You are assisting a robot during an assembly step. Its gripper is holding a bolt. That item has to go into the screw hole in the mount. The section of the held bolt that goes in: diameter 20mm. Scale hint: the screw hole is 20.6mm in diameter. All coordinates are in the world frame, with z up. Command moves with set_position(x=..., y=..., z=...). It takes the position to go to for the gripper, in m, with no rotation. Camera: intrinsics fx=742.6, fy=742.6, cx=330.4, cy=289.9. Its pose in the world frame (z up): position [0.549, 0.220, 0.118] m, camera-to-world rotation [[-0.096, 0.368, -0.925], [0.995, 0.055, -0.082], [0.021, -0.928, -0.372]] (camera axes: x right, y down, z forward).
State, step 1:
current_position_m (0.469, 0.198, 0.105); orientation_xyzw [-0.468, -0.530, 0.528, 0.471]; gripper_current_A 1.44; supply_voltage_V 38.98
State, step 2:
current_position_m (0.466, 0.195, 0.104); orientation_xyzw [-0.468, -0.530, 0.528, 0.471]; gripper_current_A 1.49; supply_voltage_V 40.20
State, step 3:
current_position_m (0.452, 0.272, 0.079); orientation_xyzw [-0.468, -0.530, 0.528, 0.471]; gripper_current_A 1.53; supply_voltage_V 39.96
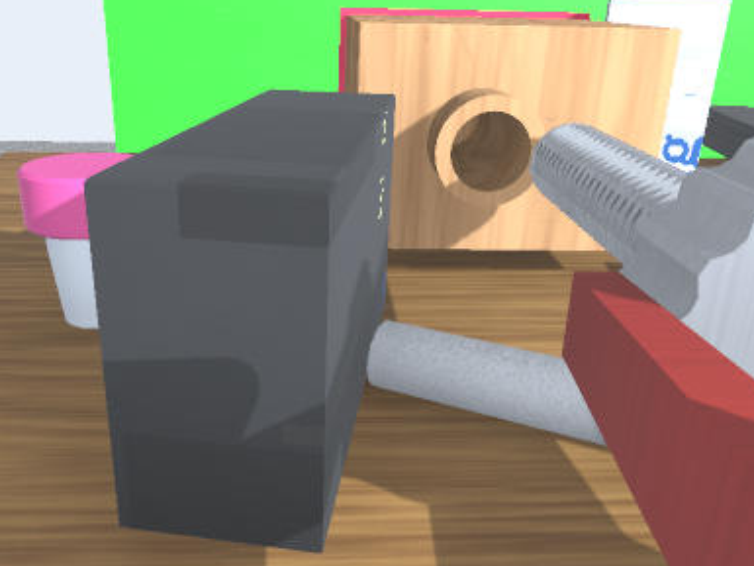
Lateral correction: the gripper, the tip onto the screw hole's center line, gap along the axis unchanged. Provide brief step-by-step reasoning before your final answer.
Now at (0.452, 0.272, 0.079)
Move by (0.002, -0.018, 0.001)
x: 0.452 + 0.002 = 0.454
y: 0.272 - 0.018 = 0.254
z: 0.079 + 0.001 = 0.080
Final answer: set_position(x=0.454, y=0.254, z=0.080)
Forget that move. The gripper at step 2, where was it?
(0.466, 0.195, 0.104)
